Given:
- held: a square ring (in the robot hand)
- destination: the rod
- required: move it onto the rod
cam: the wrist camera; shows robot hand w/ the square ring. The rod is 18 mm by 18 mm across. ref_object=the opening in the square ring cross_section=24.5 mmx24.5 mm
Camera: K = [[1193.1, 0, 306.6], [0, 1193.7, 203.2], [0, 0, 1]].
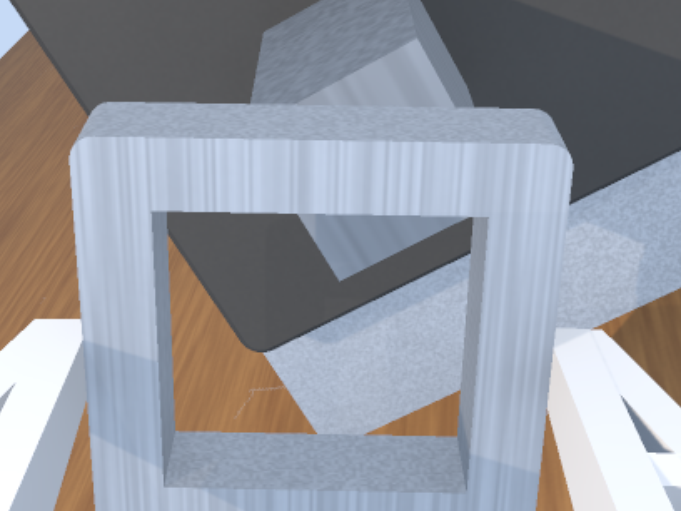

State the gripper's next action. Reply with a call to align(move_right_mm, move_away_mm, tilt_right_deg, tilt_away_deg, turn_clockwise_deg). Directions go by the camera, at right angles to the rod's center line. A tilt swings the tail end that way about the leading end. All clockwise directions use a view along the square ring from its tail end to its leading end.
align(5.6, -5.9, 0, 0, -30)
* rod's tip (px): (376, 165)
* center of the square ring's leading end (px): (318, 309)
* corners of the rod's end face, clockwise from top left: (245, 130), (417, 38), (505, 198), (339, 281)
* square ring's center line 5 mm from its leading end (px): (317, 340)
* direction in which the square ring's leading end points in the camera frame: [0.02, -0.40, 0.92]
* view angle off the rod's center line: 22°
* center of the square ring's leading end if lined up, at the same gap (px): (384, 243)
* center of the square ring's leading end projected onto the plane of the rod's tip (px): (319, 224)
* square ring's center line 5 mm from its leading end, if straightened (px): (317, 340)
